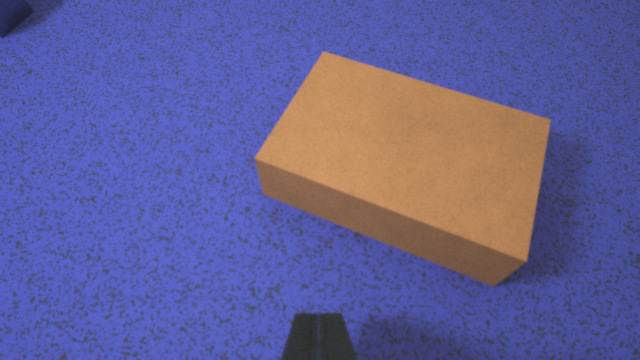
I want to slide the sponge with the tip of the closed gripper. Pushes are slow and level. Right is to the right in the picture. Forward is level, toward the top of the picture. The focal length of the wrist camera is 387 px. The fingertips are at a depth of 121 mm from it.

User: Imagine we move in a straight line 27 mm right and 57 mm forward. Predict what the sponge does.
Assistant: It slides along with almost no turn.
